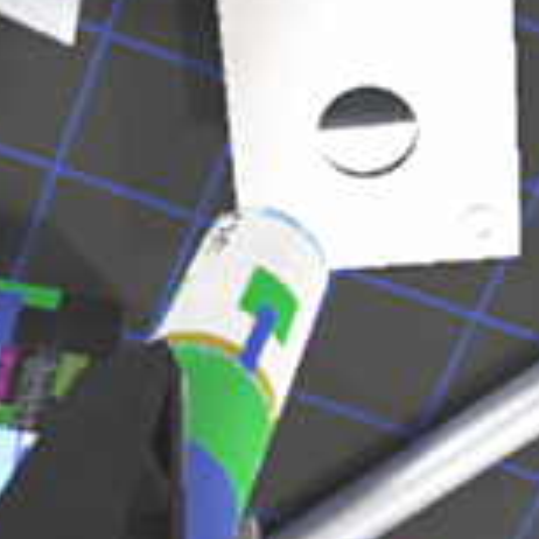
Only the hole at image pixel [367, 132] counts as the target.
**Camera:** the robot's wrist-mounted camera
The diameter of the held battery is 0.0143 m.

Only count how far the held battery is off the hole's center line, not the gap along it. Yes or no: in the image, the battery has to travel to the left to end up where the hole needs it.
No
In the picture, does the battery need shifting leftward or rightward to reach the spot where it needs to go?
It needs shifting rightward.
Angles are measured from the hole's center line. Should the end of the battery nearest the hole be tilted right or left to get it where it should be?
left
